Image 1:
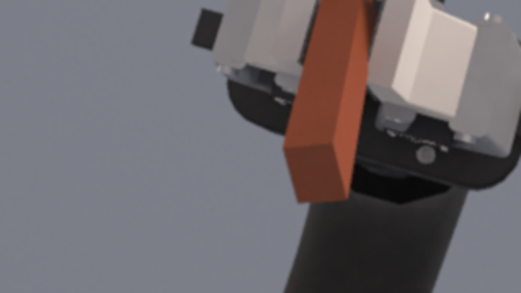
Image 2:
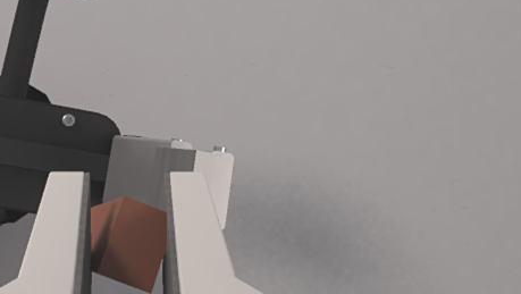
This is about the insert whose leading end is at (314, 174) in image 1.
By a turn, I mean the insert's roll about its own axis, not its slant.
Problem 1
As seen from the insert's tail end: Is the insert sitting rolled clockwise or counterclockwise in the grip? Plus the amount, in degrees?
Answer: clockwise, 20.0°
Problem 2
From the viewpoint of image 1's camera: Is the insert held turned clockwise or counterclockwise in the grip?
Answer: counterclockwise
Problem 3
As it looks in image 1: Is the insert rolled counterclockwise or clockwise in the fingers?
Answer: counterclockwise
